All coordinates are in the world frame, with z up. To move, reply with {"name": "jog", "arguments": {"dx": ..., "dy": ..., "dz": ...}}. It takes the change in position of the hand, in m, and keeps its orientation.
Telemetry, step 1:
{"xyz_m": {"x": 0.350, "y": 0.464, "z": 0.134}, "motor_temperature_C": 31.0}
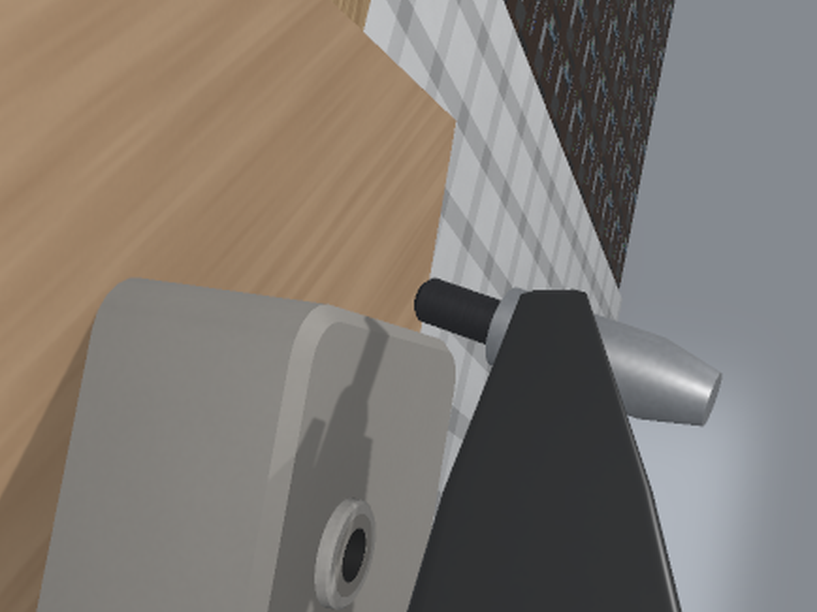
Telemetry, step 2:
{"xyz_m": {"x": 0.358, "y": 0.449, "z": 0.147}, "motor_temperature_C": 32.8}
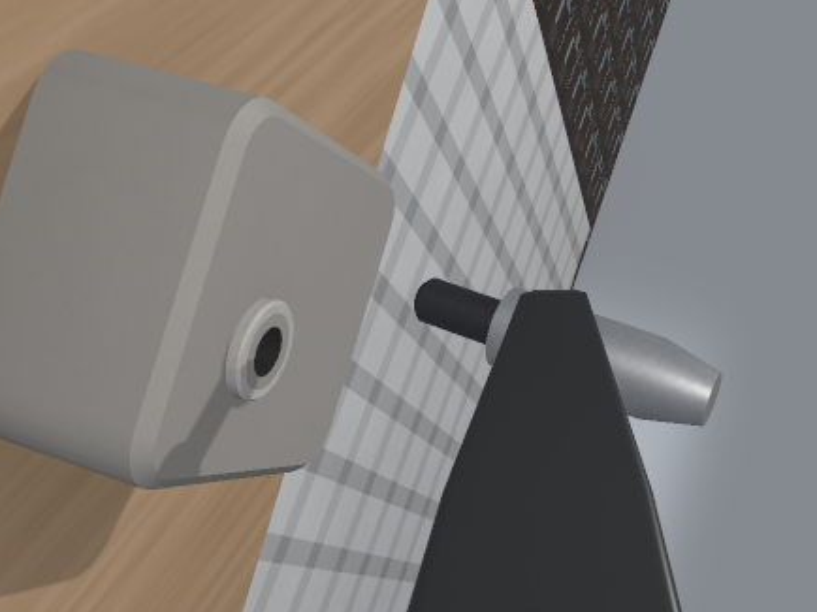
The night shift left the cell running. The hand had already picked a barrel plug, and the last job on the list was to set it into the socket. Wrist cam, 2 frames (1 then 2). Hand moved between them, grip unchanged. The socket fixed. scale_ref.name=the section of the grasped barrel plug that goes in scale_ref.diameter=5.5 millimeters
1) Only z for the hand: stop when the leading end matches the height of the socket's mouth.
{"name": "jog", "arguments": {"dx": 0.000, "dy": 0.000, "dz": -0.015}}
